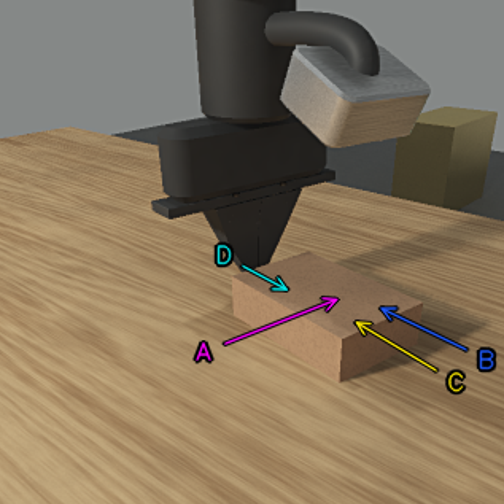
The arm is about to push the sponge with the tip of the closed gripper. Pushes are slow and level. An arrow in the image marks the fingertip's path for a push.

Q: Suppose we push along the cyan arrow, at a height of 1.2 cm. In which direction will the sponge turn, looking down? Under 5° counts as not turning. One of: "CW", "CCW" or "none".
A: none
